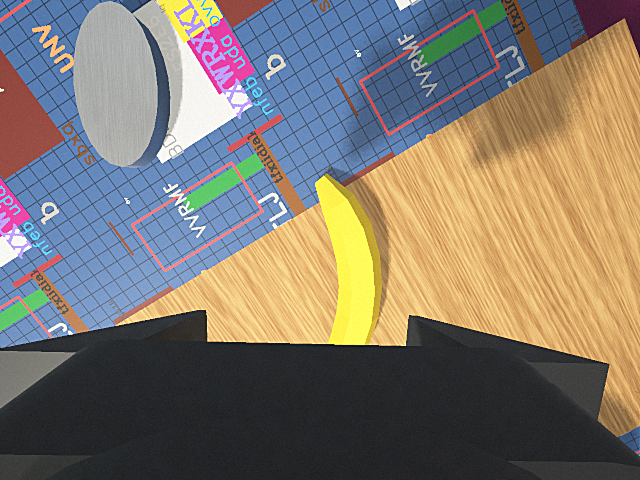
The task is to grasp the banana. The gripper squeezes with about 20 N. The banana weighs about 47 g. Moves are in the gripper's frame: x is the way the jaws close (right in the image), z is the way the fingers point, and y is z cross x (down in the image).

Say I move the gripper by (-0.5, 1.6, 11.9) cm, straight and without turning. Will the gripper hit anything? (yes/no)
yes

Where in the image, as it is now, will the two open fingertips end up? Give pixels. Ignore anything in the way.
(253, 275) and (350, 278)

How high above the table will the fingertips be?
-1.7 cm
